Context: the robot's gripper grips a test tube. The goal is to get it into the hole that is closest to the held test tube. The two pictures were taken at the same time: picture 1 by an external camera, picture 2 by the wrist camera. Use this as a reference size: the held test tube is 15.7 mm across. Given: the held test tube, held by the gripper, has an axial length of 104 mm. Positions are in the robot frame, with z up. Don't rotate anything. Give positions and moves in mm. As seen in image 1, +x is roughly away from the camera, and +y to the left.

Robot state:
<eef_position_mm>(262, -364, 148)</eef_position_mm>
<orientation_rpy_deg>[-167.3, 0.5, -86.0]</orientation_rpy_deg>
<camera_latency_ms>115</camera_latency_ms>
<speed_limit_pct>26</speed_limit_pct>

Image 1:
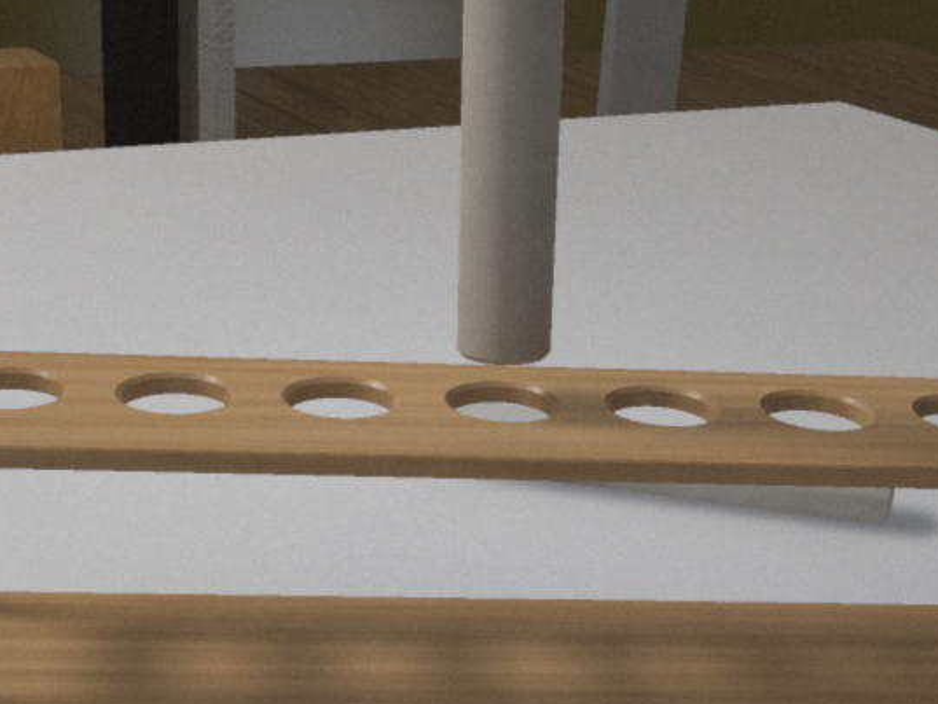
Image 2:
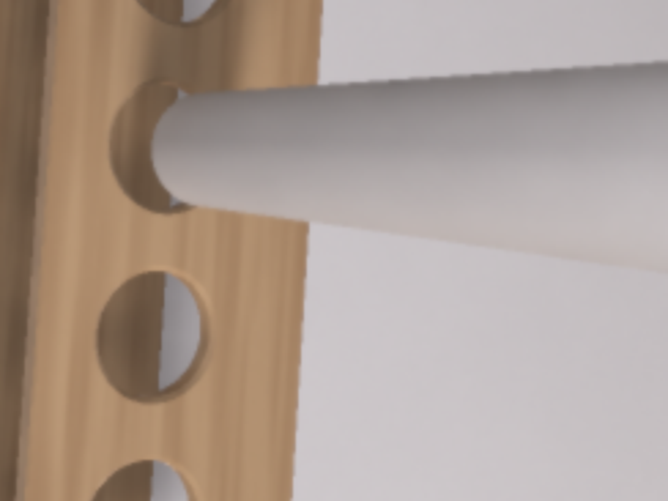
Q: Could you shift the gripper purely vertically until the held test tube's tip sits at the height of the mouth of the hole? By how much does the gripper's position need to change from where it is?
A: (0, 0, -8)
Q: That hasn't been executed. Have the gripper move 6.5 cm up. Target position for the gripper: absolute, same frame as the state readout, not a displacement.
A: (262, -364, 213)
